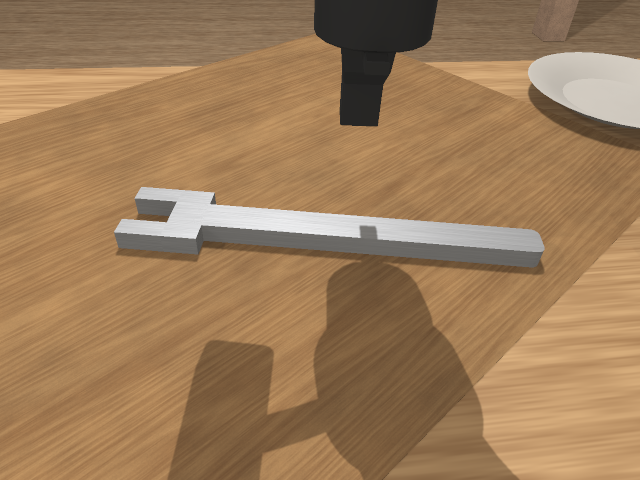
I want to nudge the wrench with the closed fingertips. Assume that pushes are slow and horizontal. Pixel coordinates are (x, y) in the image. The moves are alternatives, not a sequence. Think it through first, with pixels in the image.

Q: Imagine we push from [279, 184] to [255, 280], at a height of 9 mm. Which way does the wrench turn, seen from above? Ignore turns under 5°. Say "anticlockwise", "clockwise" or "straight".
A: Center of mass: [312, 230]
Looking along the push, its line passes 29 mm right of the center of mass.
Pushing on the right turns it counterclockwise.
Answer: anticlockwise

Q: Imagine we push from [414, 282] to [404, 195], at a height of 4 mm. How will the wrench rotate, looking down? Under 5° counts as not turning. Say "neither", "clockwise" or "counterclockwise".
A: Center of mass: [312, 230]
Looking along the push, its line passes 66 mm right of the center of mass.
Pushing on the right turns it counterclockwise.
Answer: counterclockwise
